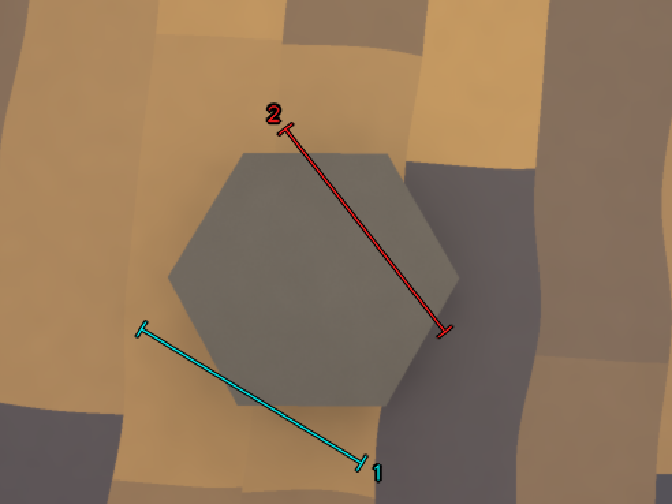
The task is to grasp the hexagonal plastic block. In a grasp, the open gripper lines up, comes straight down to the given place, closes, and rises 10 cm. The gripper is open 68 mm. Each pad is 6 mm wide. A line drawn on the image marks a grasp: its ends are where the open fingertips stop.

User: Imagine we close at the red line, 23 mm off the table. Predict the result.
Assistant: The fingers miss it, and close on air.
